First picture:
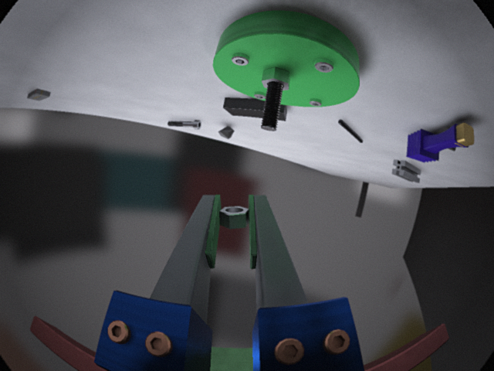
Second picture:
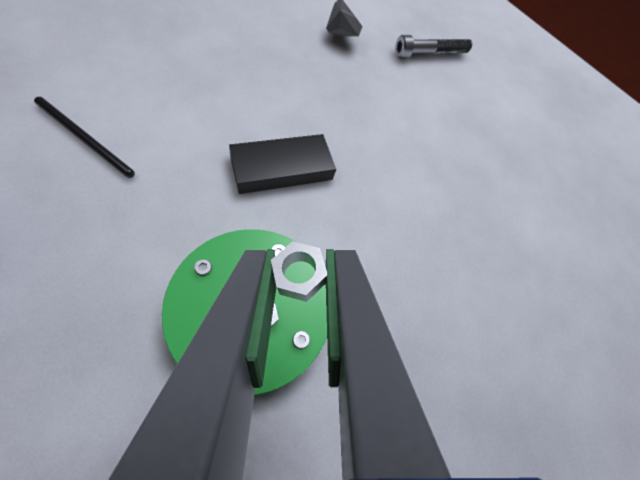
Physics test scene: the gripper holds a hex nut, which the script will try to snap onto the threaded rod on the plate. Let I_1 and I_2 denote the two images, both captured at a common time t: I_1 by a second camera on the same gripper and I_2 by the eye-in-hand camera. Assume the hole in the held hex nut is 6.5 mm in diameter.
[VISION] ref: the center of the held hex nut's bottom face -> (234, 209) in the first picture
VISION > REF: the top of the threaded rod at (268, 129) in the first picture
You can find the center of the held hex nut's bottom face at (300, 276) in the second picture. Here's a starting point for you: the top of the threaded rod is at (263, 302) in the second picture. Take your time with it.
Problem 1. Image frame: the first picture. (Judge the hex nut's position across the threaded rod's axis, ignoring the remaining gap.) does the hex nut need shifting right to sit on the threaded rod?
yes
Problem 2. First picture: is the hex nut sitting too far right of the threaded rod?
no
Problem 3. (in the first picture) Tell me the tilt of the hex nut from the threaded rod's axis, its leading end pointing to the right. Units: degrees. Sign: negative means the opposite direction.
-9
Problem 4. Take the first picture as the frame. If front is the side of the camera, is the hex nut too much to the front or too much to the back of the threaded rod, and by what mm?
Too much to the front, 1.8 mm.
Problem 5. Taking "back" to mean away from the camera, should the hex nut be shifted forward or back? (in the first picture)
back
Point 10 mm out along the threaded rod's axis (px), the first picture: (263, 156)
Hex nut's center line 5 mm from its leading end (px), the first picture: (234, 223)
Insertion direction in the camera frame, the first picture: [0.17, -0.98, -0.14]
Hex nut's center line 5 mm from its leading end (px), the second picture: (298, 267)
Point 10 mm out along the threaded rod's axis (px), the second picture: (263, 293)
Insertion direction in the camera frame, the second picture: [-0.17, 0.41, 0.90]
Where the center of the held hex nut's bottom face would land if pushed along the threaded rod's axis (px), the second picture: (287, 308)
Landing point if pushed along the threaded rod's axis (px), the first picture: (248, 124)
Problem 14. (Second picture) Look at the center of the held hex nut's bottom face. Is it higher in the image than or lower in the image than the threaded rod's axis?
Lower
